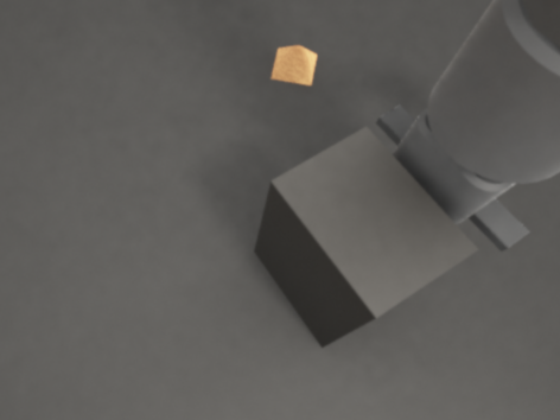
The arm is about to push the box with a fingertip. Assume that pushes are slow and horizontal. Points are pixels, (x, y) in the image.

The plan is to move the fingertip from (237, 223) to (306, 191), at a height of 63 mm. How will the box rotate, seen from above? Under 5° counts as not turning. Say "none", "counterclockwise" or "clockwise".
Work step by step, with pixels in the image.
In the image, it goes mostly right.
The center of mass is at (341, 250). Projected to the push's height, it's at (350, 239).
The push's line passes above the center of mass.
Pushing right, above the center of mass, turns it clockwise.
Answer: clockwise
